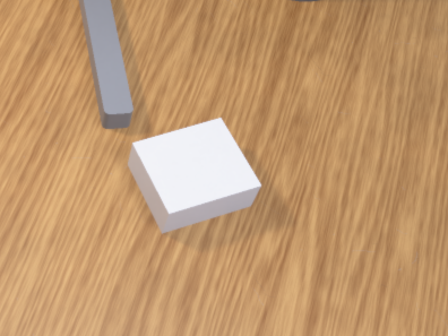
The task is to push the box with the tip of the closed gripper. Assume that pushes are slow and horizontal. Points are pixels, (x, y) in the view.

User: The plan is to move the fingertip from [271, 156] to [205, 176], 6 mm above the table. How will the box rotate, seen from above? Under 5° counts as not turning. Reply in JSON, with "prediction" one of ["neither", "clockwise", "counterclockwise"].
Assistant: {"prediction": "neither"}
